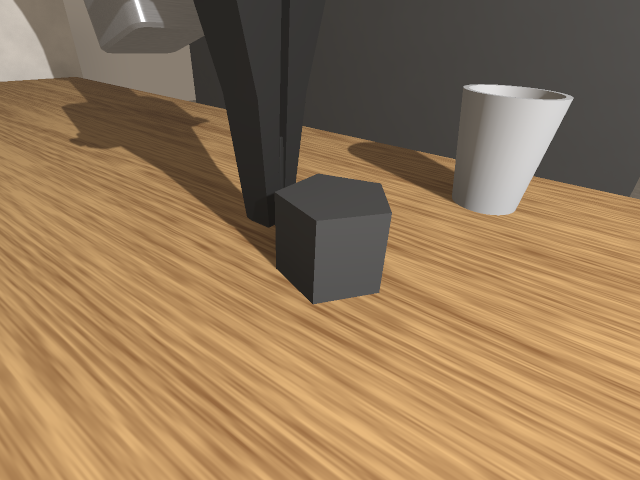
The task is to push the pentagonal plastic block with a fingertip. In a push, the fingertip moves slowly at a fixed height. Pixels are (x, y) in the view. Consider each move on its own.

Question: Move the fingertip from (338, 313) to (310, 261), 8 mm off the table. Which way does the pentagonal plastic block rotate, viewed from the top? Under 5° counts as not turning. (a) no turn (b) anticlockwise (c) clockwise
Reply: c

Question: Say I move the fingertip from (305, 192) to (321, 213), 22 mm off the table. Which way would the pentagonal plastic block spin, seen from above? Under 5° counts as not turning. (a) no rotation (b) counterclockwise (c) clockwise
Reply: a

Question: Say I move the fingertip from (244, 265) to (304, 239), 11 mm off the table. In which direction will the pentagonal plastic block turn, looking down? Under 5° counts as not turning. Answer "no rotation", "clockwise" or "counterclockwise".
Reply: clockwise

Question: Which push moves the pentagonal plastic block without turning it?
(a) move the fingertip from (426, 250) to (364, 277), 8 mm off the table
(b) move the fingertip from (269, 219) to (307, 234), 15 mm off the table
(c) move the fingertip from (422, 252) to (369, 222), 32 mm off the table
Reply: (b)

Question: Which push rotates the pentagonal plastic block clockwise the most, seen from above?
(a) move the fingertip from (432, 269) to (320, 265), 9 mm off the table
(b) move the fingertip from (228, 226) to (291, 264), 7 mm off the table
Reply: (a)

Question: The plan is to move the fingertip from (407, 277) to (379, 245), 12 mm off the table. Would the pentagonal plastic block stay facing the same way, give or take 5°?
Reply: No.
